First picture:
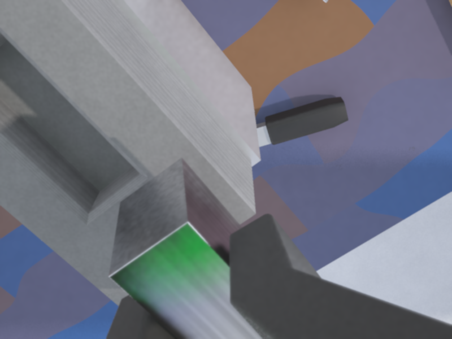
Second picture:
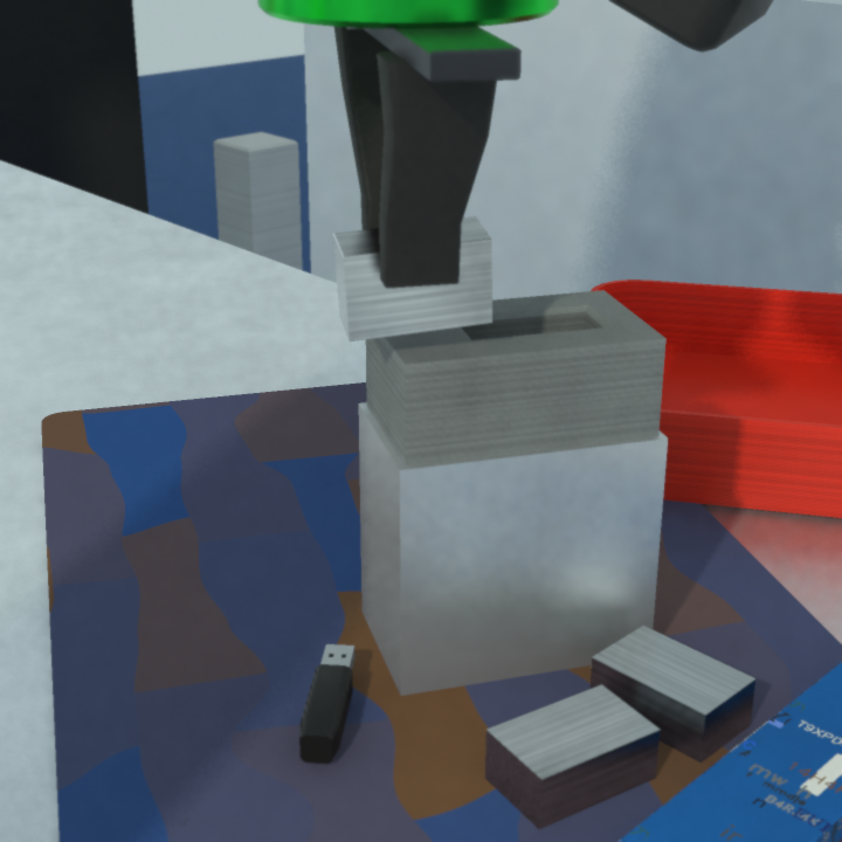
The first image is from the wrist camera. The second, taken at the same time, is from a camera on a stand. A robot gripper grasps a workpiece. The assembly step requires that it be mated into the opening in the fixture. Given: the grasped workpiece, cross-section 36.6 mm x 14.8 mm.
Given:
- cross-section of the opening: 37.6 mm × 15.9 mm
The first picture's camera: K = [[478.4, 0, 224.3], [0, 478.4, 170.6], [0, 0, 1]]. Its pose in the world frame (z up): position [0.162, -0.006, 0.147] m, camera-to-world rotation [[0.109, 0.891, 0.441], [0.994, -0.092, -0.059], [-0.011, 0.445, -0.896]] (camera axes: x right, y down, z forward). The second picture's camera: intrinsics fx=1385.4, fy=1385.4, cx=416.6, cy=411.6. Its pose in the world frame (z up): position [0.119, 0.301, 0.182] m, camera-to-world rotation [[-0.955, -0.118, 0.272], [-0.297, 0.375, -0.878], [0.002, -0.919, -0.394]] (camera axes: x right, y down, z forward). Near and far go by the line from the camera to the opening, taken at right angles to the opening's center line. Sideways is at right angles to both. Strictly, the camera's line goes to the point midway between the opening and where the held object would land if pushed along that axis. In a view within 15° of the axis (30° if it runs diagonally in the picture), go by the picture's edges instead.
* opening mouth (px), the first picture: (46, 134)
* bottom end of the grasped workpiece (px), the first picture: (208, 241)
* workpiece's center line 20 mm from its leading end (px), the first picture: (218, 309)
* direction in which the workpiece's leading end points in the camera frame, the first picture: [-0.12, -0.43, 0.89]
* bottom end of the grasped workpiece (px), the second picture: (415, 319)
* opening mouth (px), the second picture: (531, 321)
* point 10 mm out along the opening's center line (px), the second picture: (532, 286)
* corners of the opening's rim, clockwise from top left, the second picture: (456, 318), (585, 306), (607, 325), (474, 338)
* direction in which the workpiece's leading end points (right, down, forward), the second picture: [0.04, 0.86, 0.50]
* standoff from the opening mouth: 8.4 mm
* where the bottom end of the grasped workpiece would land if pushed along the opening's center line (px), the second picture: (415, 350)
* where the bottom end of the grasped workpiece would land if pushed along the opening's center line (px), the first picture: (209, 219)

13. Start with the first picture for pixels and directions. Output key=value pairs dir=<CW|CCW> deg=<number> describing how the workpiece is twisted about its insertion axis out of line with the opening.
dir=CW deg=3

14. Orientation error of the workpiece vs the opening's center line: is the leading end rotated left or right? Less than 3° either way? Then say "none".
left

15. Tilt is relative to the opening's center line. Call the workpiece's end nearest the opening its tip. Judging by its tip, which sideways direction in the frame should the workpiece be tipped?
Right

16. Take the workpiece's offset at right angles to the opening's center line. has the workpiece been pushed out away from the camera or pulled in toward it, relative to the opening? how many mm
pushed out away from the camera, 5.0 mm

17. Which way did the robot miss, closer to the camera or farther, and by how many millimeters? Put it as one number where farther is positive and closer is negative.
+5.0 mm

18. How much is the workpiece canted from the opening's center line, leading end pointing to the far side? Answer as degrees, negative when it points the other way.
+4

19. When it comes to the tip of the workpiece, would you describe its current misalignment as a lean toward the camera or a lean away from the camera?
Away

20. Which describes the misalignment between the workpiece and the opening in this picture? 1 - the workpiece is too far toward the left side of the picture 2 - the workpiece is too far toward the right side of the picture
2

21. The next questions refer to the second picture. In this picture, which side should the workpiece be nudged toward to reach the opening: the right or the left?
It should be nudged toward the right.

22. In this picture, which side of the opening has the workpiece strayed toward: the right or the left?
It has strayed toward the left.

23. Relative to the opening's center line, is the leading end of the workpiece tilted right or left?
right

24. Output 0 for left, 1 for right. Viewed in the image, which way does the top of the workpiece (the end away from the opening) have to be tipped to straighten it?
1
